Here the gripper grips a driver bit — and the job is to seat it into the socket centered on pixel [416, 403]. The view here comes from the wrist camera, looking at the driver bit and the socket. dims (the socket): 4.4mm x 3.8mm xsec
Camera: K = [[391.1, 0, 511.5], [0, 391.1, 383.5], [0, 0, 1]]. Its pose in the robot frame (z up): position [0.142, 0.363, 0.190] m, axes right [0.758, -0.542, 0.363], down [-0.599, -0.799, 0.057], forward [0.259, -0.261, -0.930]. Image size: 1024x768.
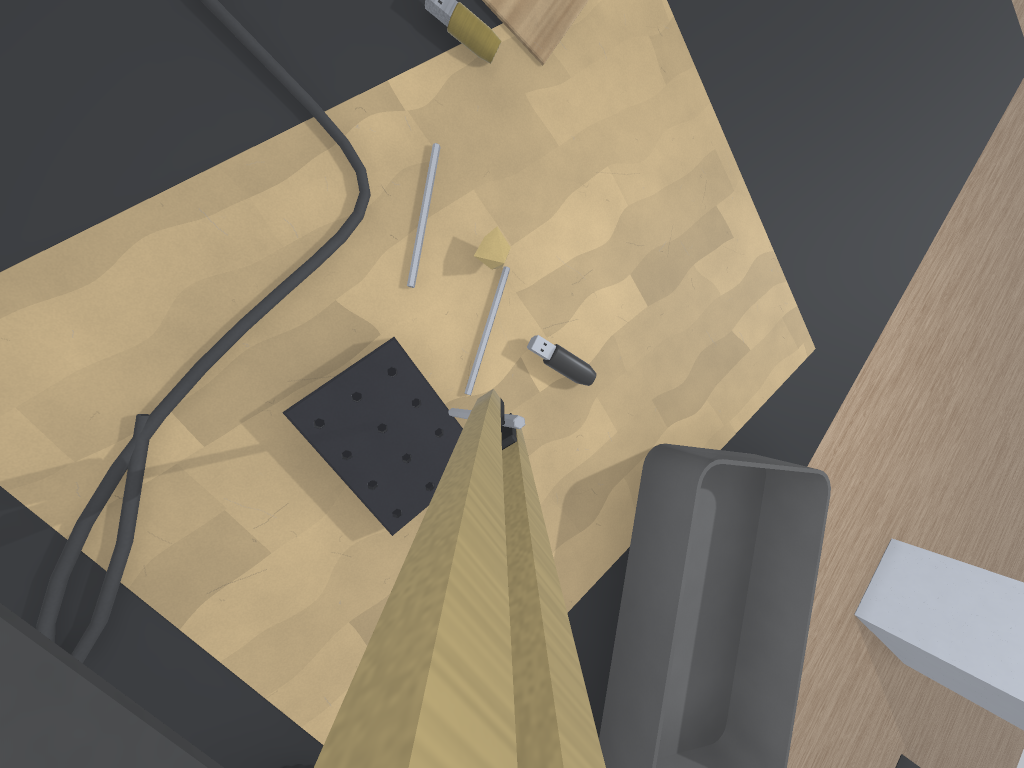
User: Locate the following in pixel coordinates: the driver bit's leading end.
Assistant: x=452, y=412
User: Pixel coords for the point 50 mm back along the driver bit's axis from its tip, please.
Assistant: x=495, y=418
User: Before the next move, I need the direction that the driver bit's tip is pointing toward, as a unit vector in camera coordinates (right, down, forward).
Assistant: [-0.40, 0.03, 0.92]
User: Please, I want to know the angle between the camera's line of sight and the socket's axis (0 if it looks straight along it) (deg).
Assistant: 9.7°
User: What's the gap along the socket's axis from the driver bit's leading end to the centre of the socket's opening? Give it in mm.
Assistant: Can't tell exactly from nearly end-on: about 10 to 29 mm. A look from the side would settle it.
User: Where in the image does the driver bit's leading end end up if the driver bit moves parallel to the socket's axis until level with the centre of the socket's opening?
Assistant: x=442, y=407
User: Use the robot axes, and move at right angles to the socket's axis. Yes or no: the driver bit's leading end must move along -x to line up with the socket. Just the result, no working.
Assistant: Yes
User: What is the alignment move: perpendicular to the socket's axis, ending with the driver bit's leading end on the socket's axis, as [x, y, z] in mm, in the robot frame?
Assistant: [-8.4, 8.7, 0.0]
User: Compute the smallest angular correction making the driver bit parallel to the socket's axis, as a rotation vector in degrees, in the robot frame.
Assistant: [3, -5, 0]
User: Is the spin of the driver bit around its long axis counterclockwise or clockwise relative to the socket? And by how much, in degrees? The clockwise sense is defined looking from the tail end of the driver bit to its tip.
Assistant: Can't tell exactly from this view: probably between 19.0° clockwise and 10.0° counterclockwise. A closer look or another angle would help.
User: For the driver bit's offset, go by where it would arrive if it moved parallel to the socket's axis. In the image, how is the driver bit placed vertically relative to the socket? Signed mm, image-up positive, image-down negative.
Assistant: -2 mm
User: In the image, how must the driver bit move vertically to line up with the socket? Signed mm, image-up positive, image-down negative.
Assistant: +2 mm
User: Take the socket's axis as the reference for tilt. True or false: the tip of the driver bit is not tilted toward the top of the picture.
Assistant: True
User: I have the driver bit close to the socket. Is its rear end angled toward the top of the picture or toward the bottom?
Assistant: Top
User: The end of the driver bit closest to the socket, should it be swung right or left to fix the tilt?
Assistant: It should be swung right.
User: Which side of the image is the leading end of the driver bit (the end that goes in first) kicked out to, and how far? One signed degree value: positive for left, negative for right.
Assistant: 2.1°
